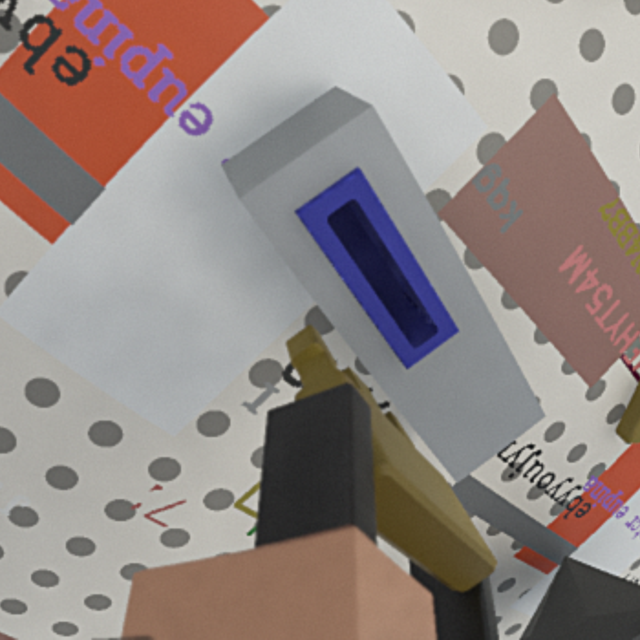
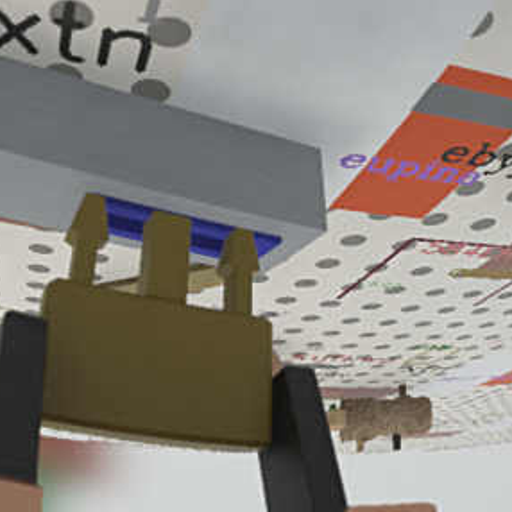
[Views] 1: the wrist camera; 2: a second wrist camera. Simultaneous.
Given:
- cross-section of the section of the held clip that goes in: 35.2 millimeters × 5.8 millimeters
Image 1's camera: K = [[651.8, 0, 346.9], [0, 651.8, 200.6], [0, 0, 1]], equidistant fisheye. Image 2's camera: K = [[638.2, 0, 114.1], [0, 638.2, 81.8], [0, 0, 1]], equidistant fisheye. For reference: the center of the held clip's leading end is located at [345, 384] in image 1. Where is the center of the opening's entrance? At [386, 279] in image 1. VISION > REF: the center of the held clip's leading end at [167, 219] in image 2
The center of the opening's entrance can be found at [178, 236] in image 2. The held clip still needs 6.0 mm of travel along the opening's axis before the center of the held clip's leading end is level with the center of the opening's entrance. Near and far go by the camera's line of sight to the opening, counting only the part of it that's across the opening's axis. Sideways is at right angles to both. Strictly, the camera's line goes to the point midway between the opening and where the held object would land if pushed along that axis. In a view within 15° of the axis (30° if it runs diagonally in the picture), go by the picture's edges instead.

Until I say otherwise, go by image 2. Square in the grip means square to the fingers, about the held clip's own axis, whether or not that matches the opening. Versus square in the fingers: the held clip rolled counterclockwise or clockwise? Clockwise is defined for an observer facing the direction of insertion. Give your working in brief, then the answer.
Across its leading end, its midline runs from [82, 199] to [246, 237]
Square in the fingers, that would run from [83, 196] to [244, 239]
So it's rolled about 4° counterclockwise
So: counterclockwise

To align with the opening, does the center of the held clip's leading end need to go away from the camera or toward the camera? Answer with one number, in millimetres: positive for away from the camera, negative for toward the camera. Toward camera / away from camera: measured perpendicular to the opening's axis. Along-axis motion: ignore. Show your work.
Image 2: leading end at [167, 219], opening at [178, 236]
Image 1: leading end at [345, 384], opening at [386, 279]
Let g be the gap along the axis, d the offset away from image 2's camera, and s the offset to the right in image 2
s ≈ -2.3 mm
In image 2 it looks -3.0 mm out along the axis: 0.91 g + 0.42 d = -3.0
In image 1 it looks -18.7 mm across the axis (right is positive): 0.96 d - 0.27 s = -18.7
Solving: g = 6.0 mm, d = -20.1 mm
So: 20.1

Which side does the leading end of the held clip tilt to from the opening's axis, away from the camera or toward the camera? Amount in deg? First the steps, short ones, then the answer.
If it were straight, the held clip would be seen about 63° from end-on
It's seen about 61° from end-on
Its rear end leans 63 - 61 = 2° toward the camera, so its leading end points away from the camera
So: away, 2 degrees

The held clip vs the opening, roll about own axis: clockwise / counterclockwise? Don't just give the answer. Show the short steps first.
Across its leading end, its midline runs from [82, 199] to [246, 237]
Matched to the opening, that would run from [83, 197] to [244, 238]
So it's rolled about 3° counterclockwise
So: counterclockwise
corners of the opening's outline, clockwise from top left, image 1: [324, 218], [354, 196], [440, 331], [414, 350]
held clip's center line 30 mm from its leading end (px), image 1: [405, 497]
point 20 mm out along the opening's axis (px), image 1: [433, 331]
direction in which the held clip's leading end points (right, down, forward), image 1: [-0.30, -0.35, 0.88]
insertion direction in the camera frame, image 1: [-0.32, -0.32, 0.89]
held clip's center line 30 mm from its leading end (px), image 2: [154, 382]
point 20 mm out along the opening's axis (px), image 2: [172, 327]
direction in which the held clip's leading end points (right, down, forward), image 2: [0.11, -0.75, 0.65]
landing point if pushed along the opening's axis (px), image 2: [169, 190]
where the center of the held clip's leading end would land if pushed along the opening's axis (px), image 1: [335, 367]

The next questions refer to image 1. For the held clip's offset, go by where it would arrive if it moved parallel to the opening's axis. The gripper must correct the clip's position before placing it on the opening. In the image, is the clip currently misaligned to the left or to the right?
To the left

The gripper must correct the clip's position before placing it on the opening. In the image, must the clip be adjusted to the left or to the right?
To the right
